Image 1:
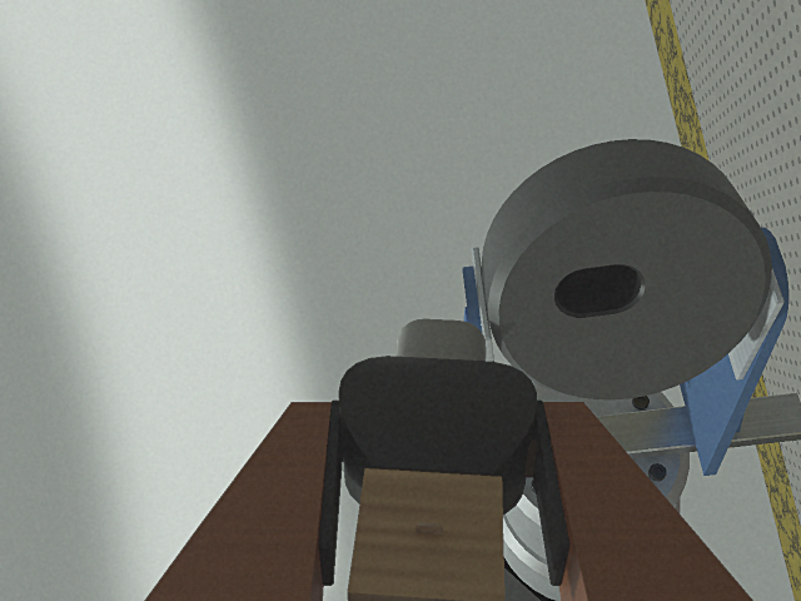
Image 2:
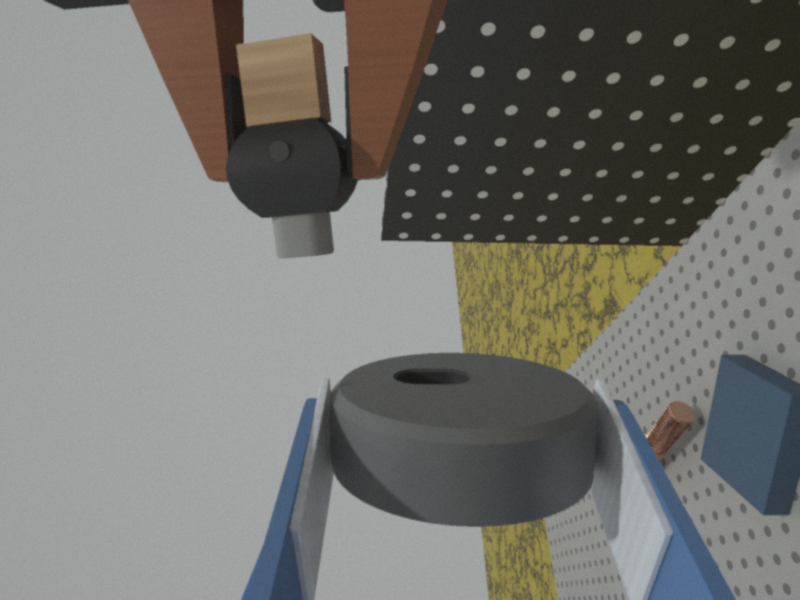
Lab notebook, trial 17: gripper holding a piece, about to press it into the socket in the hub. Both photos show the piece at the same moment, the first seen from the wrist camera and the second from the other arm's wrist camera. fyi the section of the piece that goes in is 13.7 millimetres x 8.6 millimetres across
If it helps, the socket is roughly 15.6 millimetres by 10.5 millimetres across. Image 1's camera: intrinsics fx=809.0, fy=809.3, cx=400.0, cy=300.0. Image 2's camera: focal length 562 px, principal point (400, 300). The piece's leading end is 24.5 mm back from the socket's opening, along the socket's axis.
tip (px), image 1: (441, 339)
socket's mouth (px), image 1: (599, 291)
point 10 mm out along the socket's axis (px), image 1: (611, 325)
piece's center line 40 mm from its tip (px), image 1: (427, 566)
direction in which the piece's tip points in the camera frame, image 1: [0.08, -0.62, 0.78]
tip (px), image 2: (305, 255)
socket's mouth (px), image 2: (432, 376)
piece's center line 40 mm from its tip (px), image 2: (284, 75)
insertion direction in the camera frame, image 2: [0.00, 0.99, 0.16]
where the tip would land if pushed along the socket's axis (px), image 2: (308, 358)
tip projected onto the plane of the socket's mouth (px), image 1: (434, 250)
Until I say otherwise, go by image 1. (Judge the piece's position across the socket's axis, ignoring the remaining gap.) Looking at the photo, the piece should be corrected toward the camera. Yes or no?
No
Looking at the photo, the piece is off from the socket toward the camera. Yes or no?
Yes
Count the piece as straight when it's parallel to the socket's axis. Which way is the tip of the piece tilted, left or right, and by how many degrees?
Right, 5 degrees
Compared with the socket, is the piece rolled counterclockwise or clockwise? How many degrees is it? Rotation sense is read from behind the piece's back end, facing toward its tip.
clockwise, 9°
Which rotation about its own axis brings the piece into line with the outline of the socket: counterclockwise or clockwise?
counterclockwise
